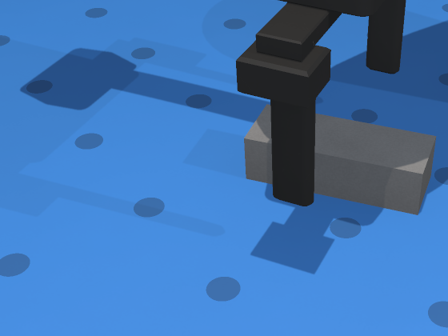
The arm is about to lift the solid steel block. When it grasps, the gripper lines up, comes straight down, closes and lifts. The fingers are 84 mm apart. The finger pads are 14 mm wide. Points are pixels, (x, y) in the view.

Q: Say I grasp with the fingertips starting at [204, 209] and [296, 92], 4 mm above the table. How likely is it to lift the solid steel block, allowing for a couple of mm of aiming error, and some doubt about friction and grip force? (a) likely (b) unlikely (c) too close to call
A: c
